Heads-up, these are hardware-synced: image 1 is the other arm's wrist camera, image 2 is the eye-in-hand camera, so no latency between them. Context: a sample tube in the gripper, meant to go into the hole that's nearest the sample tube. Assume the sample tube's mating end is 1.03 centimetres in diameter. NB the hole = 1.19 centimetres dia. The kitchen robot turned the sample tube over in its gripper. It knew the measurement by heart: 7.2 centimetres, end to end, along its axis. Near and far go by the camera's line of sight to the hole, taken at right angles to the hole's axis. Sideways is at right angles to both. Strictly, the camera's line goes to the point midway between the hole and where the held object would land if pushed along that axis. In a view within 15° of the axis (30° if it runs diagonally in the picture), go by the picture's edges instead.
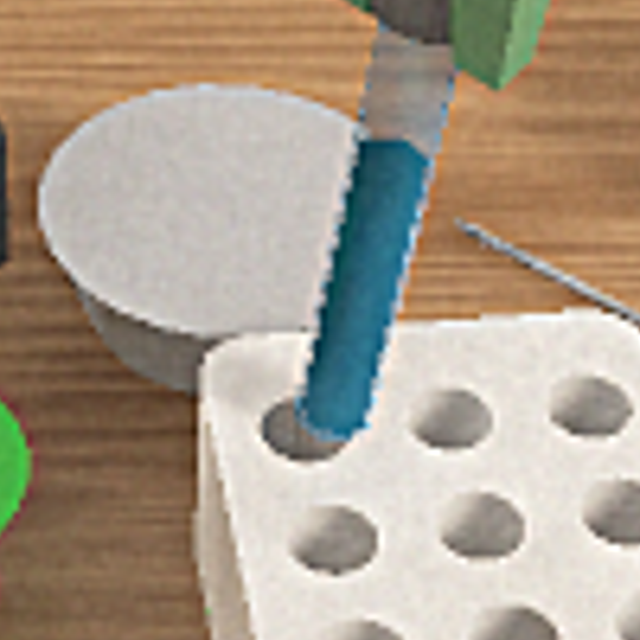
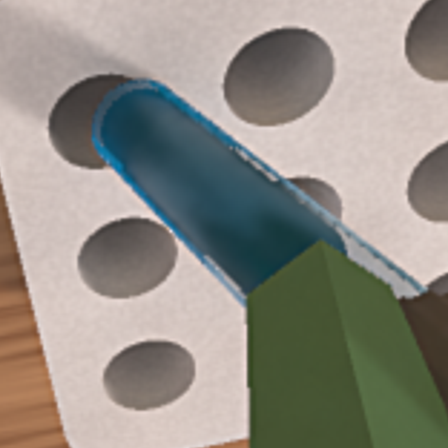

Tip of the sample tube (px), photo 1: x=331, y=422
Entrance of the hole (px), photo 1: x=305, y=429
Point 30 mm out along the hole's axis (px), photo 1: x=318, y=257
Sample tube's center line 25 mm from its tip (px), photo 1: x=369, y=258
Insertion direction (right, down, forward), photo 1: [-0.10, 0.62, 0.78]
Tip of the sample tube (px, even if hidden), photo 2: x=134, y=122
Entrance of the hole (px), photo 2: x=102, y=122
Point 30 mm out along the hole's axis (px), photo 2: x=161, y=288
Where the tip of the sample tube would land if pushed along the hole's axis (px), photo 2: x=132, y=116
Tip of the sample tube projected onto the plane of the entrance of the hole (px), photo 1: x=330, y=428
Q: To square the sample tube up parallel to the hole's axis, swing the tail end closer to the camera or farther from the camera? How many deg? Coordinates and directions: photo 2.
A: 9 degrees farther
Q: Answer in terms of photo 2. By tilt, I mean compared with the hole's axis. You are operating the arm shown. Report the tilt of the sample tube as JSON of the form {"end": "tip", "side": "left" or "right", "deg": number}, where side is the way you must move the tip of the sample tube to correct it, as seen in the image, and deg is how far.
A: {"end": "tip", "side": "right", "deg": 11}
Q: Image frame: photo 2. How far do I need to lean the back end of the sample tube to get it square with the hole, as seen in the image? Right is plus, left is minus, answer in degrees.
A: -11°
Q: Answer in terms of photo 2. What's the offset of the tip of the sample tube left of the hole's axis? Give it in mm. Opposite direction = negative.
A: -3.2
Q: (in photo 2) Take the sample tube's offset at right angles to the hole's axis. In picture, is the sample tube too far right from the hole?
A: Yes
